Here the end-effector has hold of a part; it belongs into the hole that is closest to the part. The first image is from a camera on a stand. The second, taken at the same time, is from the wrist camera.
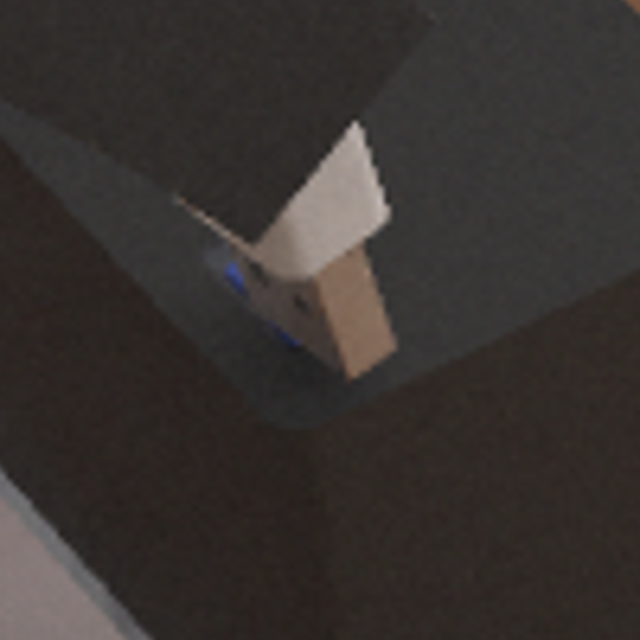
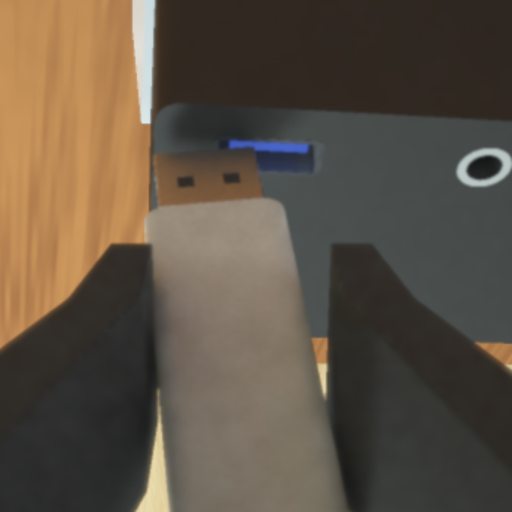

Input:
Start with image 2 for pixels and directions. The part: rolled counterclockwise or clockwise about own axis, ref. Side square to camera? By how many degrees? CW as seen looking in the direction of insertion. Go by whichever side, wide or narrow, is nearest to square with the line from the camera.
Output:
clockwise, 4.6 degrees
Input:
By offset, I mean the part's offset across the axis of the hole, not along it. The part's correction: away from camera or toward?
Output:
Away from the camera.
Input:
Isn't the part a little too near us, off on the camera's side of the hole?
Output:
Yes
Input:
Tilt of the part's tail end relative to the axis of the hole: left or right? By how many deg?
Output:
right, 5.0 degrees
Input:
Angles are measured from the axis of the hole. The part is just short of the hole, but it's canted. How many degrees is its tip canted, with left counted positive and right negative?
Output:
+5.0°
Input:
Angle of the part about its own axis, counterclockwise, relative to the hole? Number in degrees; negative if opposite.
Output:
5.7
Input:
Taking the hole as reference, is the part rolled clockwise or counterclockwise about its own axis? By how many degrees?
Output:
counterclockwise, 5.7 degrees
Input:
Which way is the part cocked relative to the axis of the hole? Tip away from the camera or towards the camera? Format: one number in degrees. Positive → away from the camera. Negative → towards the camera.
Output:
6.7
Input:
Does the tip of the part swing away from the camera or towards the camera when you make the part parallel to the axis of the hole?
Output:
towards
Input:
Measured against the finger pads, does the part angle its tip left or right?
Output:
left
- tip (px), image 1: [324, 328]
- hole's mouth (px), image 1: [276, 288]
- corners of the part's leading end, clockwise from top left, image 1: [250, 308], [299, 274], [399, 349], [350, 384]
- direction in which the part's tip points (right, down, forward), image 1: [0.11, 0.62, 0.78]
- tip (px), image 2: [204, 163]
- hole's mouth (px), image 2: [268, 156]
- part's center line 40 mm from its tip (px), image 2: [244, 431]
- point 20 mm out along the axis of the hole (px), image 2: [276, 287]
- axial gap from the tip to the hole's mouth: 2.2 mm
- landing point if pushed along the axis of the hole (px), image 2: [204, 150]
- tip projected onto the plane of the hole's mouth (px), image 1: [327, 351]
